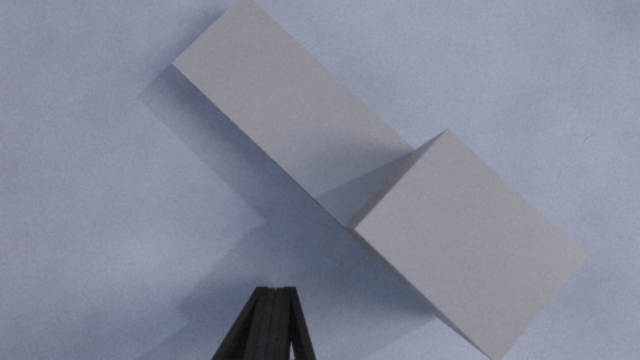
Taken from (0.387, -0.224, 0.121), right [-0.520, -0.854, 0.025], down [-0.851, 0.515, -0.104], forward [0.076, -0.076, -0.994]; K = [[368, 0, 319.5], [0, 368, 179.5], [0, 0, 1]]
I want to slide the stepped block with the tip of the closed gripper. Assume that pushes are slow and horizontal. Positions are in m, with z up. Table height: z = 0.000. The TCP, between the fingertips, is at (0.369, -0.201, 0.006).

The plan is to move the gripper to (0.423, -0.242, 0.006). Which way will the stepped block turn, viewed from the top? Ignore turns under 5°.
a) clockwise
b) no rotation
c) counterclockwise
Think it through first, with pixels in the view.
The push goes from (276, 309) to (301, 94).
In the view, it goes mostly up.
The center of mass is at (387, 191). Projected to the push's height, it's at (381, 193).
The push's line passes left of the center of mass.
Pushing up, left of the center of mass, turns it clockwise.
Answer: a
